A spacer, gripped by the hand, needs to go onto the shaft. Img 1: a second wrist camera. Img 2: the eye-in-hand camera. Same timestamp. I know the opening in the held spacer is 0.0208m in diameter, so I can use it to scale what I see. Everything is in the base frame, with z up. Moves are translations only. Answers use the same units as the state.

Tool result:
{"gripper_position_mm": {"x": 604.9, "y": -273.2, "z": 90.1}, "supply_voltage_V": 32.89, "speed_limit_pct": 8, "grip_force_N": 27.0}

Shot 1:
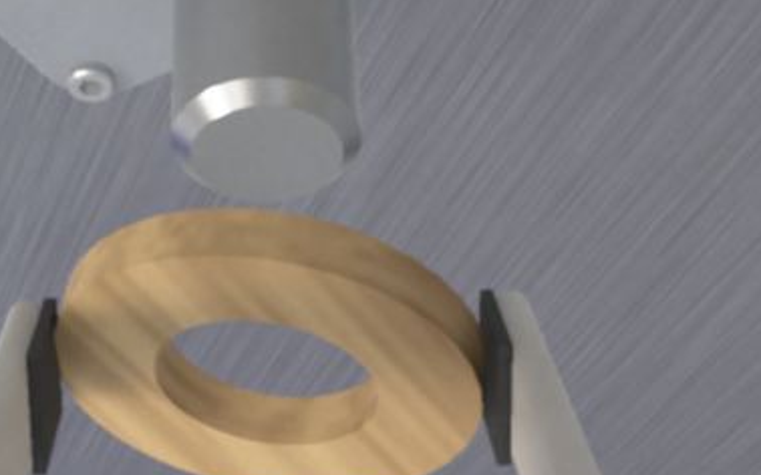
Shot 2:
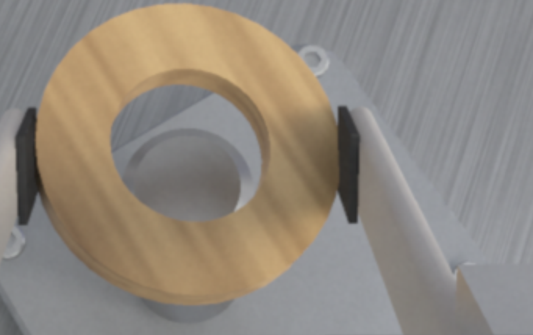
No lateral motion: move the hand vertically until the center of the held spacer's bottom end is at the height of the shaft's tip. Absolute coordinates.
{"x": 604.9, "y": -273.2, "z": 64.2}
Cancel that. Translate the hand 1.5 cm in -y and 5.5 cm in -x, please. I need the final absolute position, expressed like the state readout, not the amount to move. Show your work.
Now at {"x": 604.9, "y": -273.2, "z": 90.1}
Move by {"x": -55.0, "y": -15.0, "z": 0.0}
x: 604.9 - 55.0 = 549.9
y: -273.2 - 15.0 = -288.2
z: 90.1 + 0.0 = 90.1
So: {"x": 549.9, "y": -288.2, "z": 90.1}
